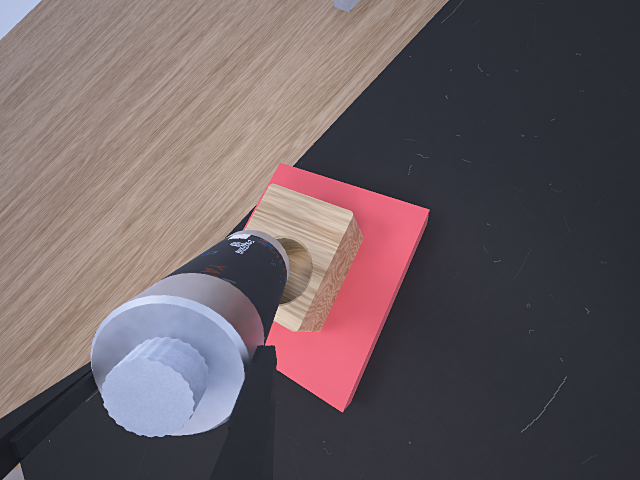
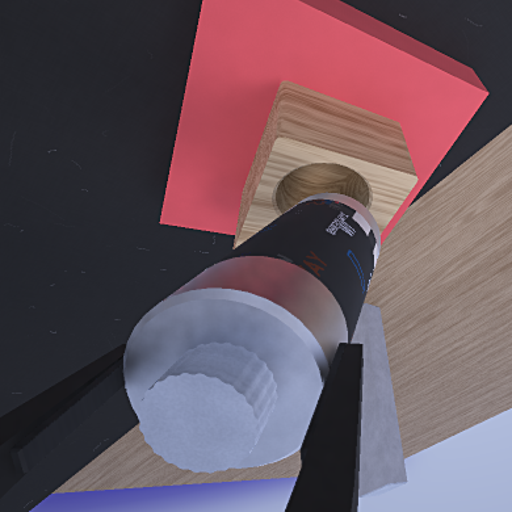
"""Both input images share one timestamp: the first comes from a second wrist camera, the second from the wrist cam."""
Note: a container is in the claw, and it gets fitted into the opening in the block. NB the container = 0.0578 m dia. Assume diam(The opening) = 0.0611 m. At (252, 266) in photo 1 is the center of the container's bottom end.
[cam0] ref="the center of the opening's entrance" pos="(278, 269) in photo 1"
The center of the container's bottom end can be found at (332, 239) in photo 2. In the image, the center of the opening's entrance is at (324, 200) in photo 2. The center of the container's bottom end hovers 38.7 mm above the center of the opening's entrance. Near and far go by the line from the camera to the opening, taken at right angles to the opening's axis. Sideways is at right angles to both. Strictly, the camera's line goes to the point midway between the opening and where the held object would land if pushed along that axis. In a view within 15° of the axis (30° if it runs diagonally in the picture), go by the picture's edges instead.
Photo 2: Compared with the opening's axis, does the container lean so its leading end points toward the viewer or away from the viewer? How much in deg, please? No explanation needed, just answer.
31 degrees away

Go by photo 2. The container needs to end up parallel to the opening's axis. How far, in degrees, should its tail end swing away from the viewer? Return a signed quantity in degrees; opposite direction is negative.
+31

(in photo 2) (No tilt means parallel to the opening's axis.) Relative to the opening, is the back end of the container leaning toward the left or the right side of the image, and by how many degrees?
Toward the left side, 15 degrees

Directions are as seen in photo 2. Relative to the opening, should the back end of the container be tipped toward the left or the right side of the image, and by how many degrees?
Toward the right side, 15 degrees

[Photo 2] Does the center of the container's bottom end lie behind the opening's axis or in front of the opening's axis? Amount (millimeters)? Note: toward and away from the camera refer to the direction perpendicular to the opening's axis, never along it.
5 mm in front

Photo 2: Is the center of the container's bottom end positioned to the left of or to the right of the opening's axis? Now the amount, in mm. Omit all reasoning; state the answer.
3 mm right

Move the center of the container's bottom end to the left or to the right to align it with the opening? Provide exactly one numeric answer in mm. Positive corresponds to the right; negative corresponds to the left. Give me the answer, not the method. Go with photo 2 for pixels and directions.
-3

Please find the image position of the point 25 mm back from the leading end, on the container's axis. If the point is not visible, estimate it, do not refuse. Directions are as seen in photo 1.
(243, 277)

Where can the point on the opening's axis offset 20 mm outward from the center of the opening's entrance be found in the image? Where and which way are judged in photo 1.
(268, 264)

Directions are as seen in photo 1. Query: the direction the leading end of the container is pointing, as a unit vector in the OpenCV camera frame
[0.00, -0.22, 0.97]

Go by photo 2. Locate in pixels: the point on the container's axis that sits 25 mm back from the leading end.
(320, 255)

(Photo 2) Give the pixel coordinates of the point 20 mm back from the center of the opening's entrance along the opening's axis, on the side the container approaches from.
(325, 222)

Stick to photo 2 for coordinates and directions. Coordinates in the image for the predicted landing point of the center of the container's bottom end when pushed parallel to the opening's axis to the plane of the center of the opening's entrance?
(329, 194)

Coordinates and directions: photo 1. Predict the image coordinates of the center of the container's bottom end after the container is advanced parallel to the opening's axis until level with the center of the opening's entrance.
(274, 275)

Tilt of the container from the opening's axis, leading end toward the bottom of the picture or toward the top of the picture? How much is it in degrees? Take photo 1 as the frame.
22 degrees up

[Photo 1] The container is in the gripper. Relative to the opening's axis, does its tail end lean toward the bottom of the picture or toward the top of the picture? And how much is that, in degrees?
22 degrees down
